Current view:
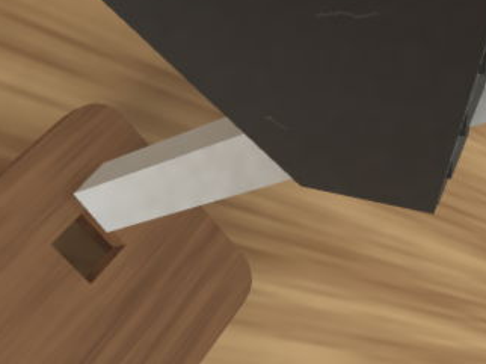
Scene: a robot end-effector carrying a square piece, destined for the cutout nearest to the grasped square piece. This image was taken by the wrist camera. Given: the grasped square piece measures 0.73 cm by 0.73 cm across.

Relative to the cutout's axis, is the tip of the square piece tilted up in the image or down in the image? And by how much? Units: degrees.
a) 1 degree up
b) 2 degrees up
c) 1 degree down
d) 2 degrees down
d
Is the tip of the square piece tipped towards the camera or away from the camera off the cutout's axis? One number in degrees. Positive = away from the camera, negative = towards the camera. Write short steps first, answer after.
If it were straight, the square piece would be seen about 28° from end-on
It's seen about 38° from end-on
Its back end leans 38 - 28 = 10° away from the camera, so its tip points towards the camera
So: -10
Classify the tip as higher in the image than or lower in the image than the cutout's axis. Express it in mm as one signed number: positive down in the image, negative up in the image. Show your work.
Tip at [103, 198], cutout at [90, 244]
Gap along the axis ≈ 3.9 mm
Pushed straight in, it lands at [91, 201]
Its miss has a component of 41.5 px up in the image
Scale that way ≈ 6.73 px/mm
Offset = 41.5 / 6.73 = 6.2 mm
So: -6.2
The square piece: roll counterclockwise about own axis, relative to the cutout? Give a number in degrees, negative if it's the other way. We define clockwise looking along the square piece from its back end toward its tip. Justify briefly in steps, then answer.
Across its tip, its midline runs from [89, 181] to [117, 214]
Matched to the cutout, that would run from [88, 181] to [117, 214]
So it's rolled about 1° clockwise
So: -1
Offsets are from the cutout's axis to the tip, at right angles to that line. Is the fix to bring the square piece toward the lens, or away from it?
Toward the lens, 1.8 mm.
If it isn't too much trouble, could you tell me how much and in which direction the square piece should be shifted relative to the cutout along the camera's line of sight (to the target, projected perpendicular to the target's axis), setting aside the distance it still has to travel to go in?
1.8 mm toward the camera
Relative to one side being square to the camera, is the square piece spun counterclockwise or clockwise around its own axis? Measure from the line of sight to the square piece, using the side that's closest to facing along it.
Counterclockwise
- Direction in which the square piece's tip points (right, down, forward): [-0.80, 0.20, 0.56]
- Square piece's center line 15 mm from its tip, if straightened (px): [156, 182]
